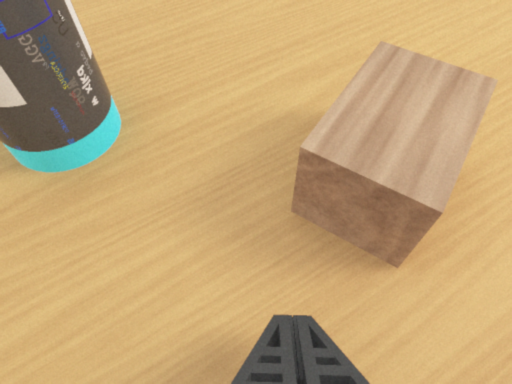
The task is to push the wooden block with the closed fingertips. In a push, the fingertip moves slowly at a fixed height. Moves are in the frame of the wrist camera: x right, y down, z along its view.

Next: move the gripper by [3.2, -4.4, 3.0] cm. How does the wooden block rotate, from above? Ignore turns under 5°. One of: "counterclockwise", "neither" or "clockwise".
neither
